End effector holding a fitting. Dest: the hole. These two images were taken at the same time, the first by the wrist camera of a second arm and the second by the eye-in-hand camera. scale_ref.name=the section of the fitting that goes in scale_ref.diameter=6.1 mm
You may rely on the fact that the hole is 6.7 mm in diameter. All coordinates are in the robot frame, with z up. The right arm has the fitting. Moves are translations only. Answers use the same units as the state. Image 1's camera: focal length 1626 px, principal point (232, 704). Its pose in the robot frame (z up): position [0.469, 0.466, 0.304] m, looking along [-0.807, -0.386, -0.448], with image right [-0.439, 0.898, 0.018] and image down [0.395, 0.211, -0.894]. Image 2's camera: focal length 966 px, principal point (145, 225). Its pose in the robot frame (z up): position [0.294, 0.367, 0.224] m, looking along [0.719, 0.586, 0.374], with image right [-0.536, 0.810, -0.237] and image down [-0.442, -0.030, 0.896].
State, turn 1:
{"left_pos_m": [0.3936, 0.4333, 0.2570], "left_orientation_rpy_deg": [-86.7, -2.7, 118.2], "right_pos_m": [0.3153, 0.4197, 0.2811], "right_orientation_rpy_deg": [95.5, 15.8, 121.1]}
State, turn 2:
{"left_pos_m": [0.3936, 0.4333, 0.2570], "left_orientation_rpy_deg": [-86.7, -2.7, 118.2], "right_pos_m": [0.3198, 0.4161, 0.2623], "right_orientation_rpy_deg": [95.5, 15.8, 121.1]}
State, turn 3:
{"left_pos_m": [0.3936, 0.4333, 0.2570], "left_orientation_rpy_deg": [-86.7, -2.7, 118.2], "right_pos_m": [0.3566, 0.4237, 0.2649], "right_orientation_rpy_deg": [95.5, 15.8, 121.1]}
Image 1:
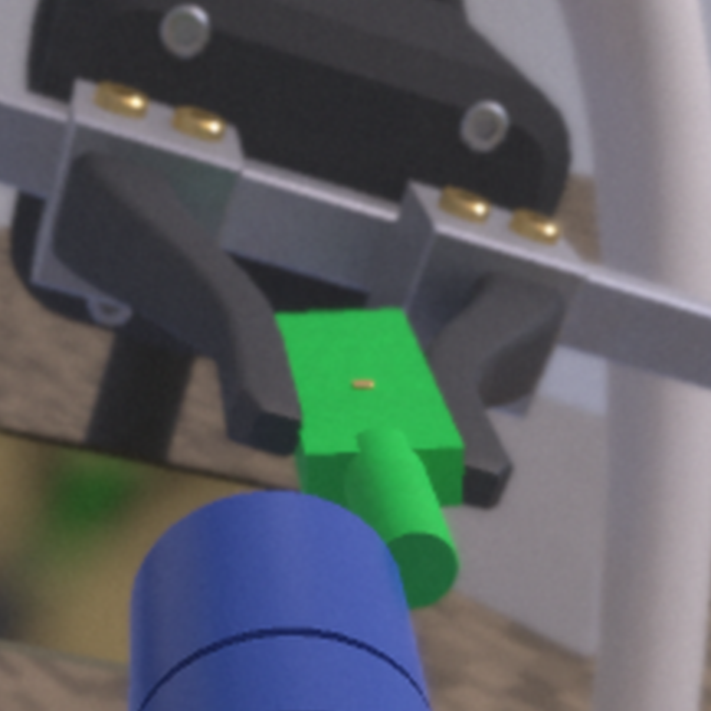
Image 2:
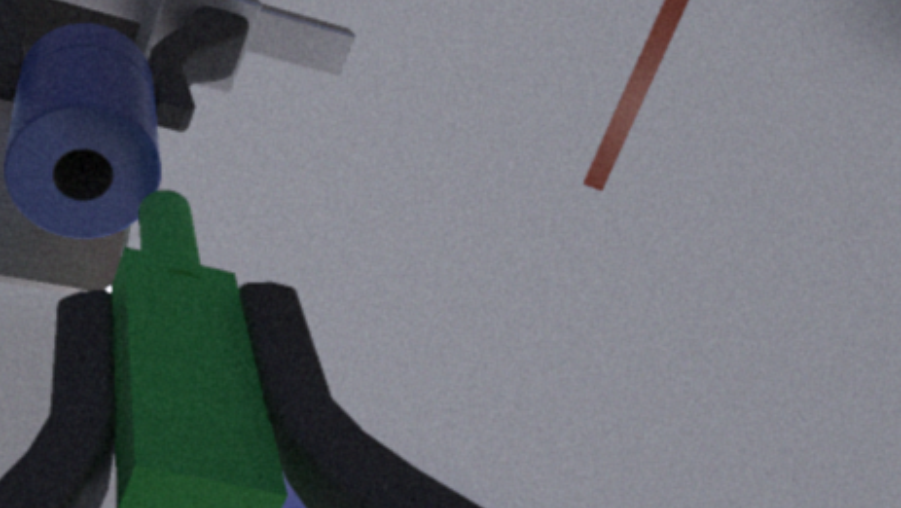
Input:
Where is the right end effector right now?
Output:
[0.3566, 0.4237, 0.2649]
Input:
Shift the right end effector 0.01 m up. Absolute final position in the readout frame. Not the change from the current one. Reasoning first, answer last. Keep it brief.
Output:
Now at [0.3566, 0.4237, 0.2649]
Move by [0.0000, 0.0000, 0.0100]
x: 0.3566 + 0.0000 = 0.3566
y: 0.4237 + 0.0000 = 0.4237
z: 0.2649 + 0.0100 = 0.2749
=> [0.3566, 0.4237, 0.2749]
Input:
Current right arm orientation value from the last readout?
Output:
[95.5, 15.8, 121.1]
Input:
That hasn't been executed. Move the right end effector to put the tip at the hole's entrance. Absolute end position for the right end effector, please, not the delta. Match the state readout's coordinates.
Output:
[0.3628, 0.4158, 0.2630]
